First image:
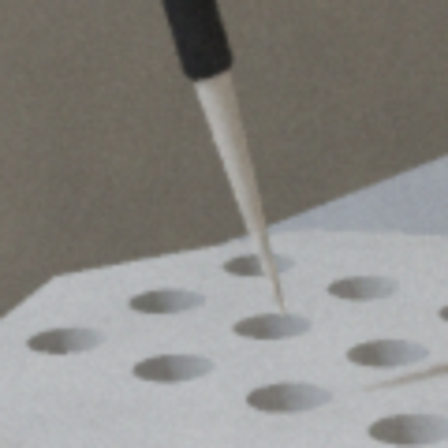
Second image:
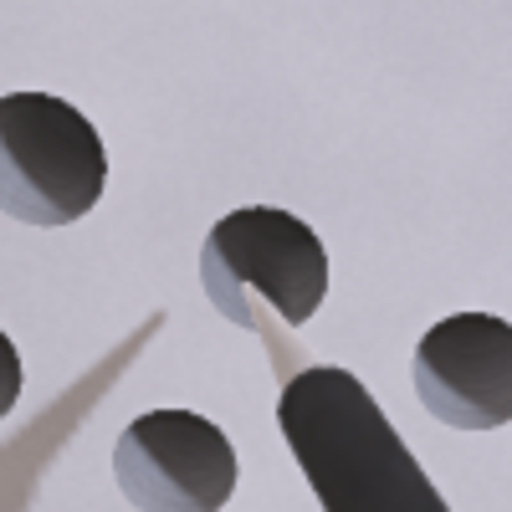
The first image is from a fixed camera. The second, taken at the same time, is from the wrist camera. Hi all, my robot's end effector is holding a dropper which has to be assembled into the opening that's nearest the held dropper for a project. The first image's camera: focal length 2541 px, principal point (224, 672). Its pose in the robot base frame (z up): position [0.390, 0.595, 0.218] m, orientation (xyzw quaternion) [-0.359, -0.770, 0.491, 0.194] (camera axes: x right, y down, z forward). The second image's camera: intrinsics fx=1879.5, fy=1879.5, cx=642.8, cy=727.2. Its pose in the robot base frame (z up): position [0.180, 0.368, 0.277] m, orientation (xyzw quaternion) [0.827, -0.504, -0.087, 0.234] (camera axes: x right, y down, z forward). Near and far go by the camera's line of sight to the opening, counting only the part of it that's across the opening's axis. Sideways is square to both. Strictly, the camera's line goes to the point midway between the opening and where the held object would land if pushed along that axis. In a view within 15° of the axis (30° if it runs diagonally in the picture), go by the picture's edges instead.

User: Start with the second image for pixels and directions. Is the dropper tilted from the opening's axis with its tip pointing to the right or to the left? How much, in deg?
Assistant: 13.3° left
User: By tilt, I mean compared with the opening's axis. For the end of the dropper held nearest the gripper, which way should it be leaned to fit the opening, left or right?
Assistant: left
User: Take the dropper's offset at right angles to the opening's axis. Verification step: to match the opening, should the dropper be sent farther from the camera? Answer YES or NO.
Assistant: YES
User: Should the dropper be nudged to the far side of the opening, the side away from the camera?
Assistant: Yes
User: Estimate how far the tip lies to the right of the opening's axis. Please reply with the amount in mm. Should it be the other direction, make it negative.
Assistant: -1
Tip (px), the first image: (283, 314)
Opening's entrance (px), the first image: (288, 397)
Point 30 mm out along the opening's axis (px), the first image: (279, 196)
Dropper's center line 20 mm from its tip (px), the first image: (242, 180)
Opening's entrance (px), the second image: (264, 270)
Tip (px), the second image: (247, 286)
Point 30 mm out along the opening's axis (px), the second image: (234, 362)
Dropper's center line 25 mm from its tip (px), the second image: (297, 367)
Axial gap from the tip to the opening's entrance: 13 mm
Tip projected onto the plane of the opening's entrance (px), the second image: (260, 250)
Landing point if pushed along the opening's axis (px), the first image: (287, 402)
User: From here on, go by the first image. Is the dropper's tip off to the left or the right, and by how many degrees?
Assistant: The right, 13.8°
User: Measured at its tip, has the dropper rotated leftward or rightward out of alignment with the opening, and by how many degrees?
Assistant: Rightward, 13.8°
